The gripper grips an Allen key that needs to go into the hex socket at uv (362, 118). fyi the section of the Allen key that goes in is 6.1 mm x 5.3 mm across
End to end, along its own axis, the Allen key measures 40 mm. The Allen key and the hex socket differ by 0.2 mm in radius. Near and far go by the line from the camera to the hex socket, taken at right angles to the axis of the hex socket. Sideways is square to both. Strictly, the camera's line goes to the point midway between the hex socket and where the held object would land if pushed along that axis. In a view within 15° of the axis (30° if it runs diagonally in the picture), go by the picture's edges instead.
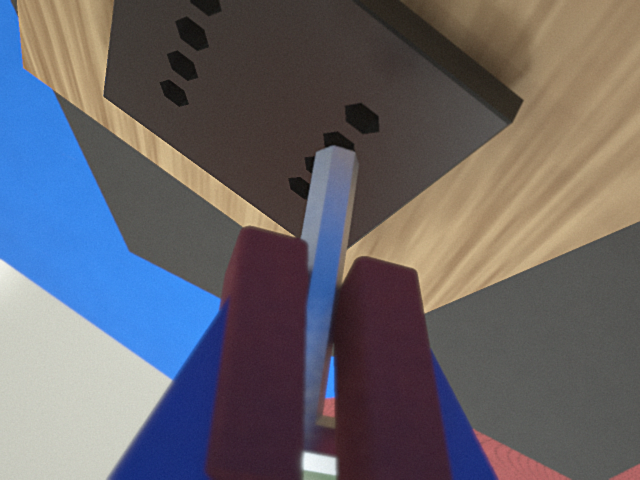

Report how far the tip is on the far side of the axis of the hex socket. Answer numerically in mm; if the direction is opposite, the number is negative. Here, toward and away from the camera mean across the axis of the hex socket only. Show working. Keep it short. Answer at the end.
Tip at [338, 156], hex socket at [362, 118]
Gap along the axis ≈ 10.9 mm
Pushed straight in, it lands at [373, 104]
Its miss has a component of 18.5 px to the near side
Scale that way ≈ 4.55 px/mm
Offset = 18.5 / 4.55 = 4.1 mm
Final answer: -4.1
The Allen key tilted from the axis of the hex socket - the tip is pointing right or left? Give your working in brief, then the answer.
Tip at [338, 156]
20 mm back along its center line: [315, 296]
If it were straight, that would be at [260, 270]
The difference has a component of 60.8 px right
At about 8.33 px/mm, that's 60.8 / 8.33 = 7.3 mm
Its tail end leans asin(7.3 / 20) = 21° that way, so its tip points left
Final answer: Left
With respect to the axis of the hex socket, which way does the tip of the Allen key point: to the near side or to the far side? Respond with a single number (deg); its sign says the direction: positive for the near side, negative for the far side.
2
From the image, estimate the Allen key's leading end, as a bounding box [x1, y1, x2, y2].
[317, 144, 358, 167]
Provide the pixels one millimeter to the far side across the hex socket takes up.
4.4
